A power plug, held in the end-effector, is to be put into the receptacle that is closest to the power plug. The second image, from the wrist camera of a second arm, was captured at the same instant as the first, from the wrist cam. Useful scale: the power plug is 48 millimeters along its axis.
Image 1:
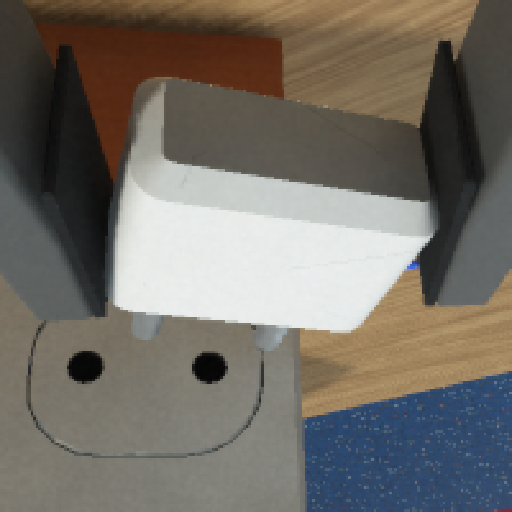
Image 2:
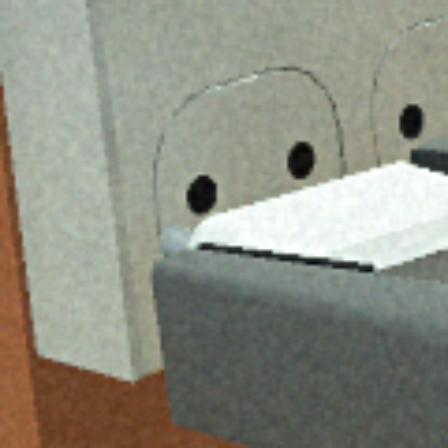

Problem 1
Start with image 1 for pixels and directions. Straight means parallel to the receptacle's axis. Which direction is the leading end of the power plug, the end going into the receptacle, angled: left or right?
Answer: left
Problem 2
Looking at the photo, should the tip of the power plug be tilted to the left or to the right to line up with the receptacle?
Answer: To the right.
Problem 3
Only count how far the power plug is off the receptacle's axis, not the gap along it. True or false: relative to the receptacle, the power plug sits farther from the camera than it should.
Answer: True
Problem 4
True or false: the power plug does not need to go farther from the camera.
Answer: True
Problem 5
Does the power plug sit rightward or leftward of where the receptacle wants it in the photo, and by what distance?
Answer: Rightward, 9 mm
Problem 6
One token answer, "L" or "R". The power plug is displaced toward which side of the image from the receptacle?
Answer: R
